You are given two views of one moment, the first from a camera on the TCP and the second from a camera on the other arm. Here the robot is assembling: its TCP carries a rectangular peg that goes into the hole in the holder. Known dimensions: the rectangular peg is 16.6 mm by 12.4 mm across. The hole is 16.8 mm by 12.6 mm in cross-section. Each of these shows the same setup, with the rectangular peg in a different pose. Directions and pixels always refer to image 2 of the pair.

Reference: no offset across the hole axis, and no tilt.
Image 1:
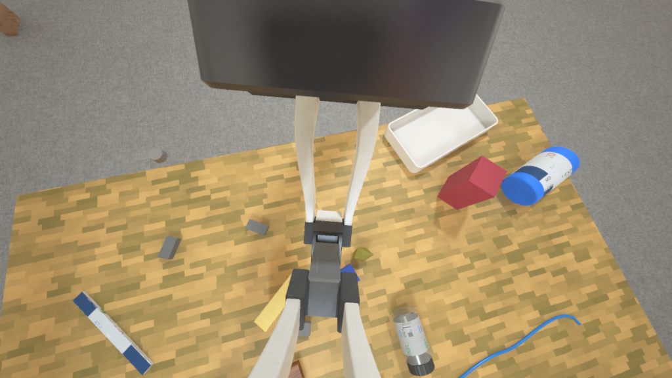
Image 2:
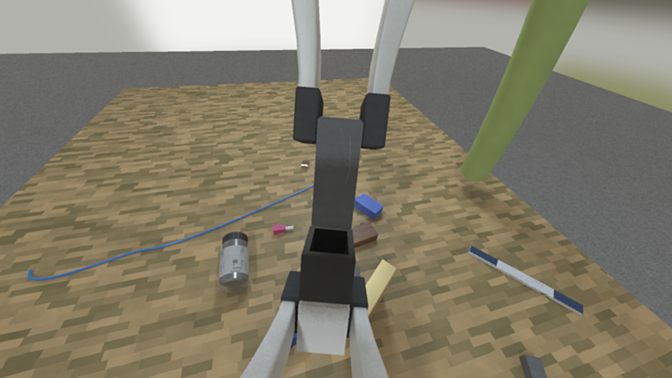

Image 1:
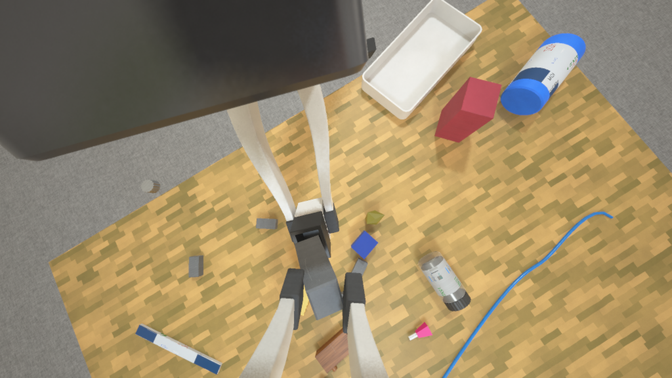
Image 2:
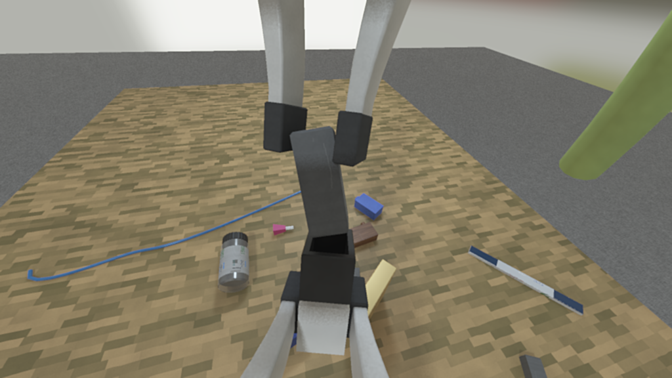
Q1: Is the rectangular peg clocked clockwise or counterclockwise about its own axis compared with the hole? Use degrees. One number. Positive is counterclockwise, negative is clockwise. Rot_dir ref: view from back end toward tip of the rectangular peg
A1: -1.0

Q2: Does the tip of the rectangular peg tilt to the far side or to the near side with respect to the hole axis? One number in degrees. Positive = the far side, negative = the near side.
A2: -4.7

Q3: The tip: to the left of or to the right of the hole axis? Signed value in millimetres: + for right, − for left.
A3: 0
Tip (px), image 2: [331, 226]

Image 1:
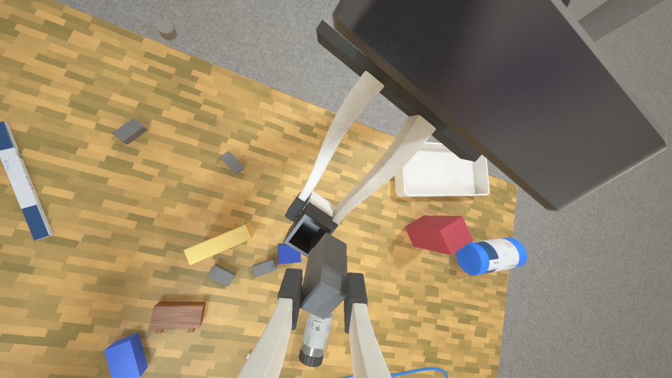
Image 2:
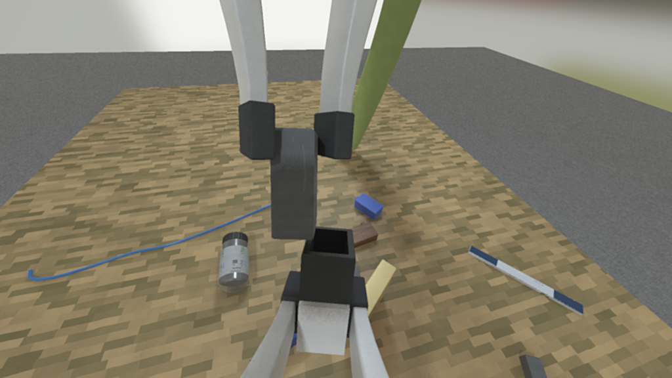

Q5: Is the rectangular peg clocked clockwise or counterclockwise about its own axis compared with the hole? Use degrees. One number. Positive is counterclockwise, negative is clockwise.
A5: 2.1

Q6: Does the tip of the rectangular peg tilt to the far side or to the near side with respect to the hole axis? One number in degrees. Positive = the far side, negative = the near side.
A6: -7.0

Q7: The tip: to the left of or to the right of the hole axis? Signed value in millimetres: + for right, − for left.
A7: -12
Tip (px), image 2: [296, 231]

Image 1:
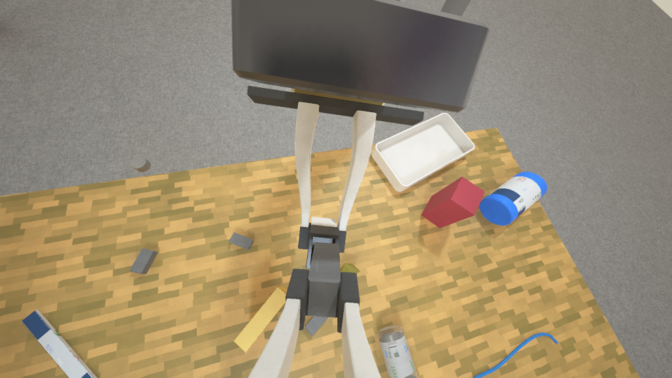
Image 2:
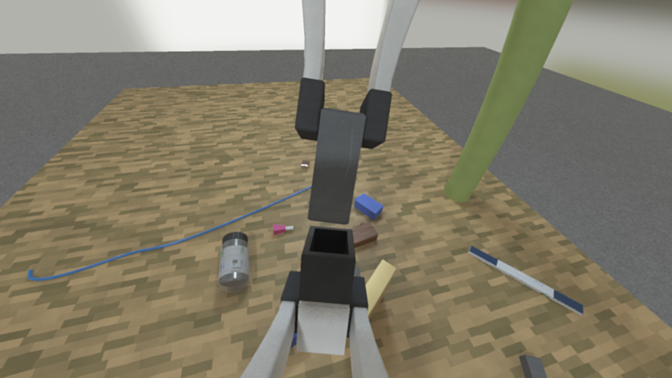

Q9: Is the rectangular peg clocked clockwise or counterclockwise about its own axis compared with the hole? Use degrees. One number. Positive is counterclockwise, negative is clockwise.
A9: 2.6

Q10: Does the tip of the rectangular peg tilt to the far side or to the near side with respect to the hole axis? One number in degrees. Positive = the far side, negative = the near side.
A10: -5.7

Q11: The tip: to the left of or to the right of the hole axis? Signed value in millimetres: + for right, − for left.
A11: -2
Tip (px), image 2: [327, 215]

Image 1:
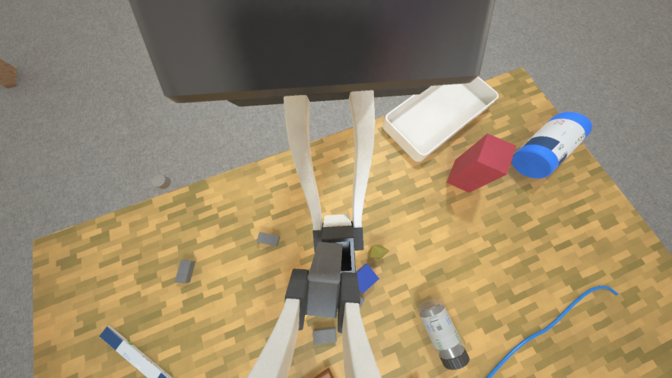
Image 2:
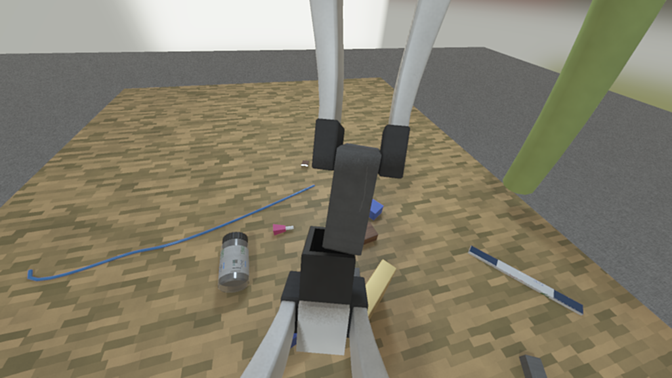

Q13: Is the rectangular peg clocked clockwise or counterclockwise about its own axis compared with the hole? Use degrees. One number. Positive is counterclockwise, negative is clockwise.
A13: -8.4

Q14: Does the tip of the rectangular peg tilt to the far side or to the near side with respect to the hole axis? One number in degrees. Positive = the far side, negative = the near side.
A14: -0.3

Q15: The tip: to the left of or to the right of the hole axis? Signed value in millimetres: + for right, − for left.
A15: 5
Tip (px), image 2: [344, 241]

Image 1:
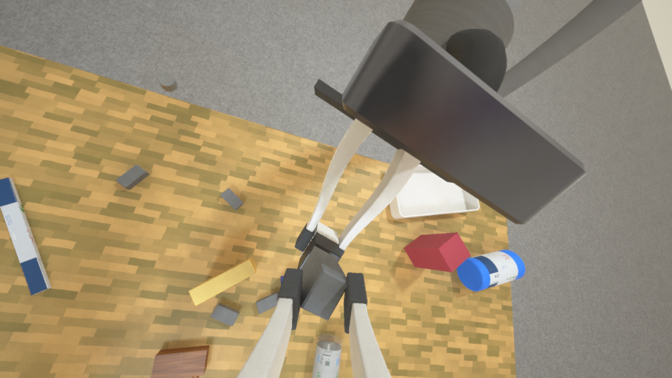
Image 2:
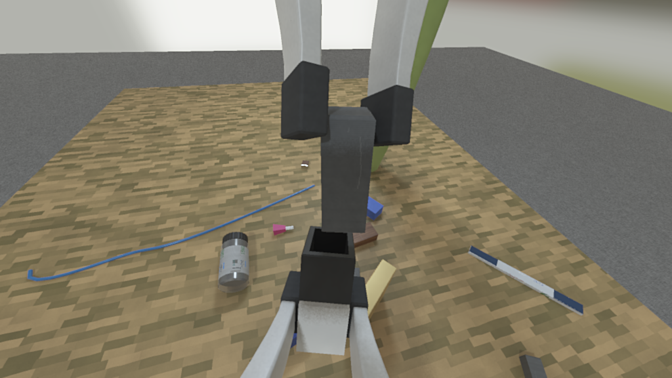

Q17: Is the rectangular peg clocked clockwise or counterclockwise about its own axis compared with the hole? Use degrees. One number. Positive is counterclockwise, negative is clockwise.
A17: -0.4

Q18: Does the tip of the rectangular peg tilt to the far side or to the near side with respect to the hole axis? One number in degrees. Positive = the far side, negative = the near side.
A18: 11.5

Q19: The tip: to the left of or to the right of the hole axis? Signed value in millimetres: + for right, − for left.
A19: 4
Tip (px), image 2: [343, 217]
